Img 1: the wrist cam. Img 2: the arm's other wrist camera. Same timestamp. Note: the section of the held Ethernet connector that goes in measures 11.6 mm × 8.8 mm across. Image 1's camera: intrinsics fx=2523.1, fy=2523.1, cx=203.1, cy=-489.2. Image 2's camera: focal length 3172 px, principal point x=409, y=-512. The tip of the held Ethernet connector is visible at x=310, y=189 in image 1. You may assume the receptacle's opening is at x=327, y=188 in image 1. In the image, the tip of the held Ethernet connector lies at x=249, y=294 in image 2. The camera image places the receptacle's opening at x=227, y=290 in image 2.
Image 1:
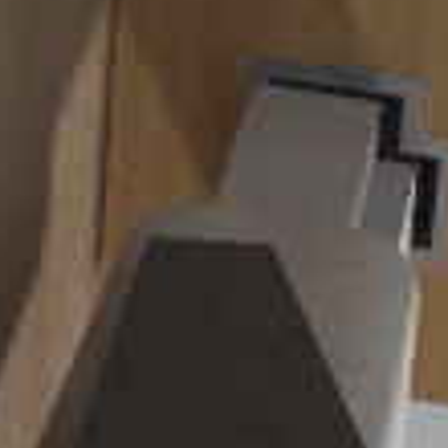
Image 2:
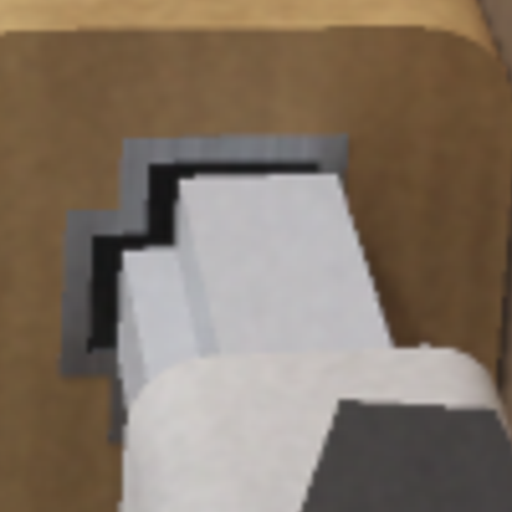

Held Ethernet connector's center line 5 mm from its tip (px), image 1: x=296, y=237
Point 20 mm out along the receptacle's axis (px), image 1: x=279, y=416
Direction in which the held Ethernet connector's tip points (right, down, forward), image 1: [0.19, -0.24, 0.95]
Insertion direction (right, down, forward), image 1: [0.16, -0.27, 0.95]
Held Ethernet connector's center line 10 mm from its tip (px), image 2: x=285, y=433
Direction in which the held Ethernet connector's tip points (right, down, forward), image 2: [-0.19, -0.31, 0.93]
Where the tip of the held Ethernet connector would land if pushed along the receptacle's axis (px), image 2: x=248, y=289
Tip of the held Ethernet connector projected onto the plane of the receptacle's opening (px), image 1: x=311, y=185

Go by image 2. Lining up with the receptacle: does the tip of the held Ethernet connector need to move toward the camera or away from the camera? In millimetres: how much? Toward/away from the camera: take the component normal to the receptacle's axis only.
Toward, 0.2 mm

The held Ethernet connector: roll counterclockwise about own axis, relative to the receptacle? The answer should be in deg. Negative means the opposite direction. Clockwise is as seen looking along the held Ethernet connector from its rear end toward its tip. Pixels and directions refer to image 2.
0

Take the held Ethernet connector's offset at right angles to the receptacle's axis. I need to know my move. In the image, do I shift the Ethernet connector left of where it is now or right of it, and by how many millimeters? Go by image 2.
Left of it, 0.9 mm

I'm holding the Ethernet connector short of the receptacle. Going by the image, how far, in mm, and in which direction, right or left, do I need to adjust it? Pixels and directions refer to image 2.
0.9 mm, left
